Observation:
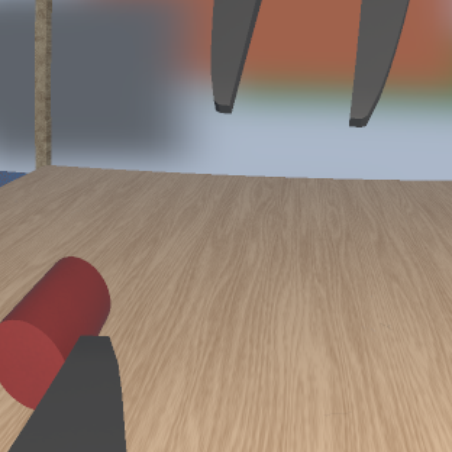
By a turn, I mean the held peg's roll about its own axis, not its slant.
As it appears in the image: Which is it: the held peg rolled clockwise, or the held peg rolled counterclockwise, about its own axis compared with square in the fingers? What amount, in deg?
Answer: Counterclockwise, 21°
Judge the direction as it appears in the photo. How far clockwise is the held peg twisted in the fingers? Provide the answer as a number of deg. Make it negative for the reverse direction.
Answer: -21
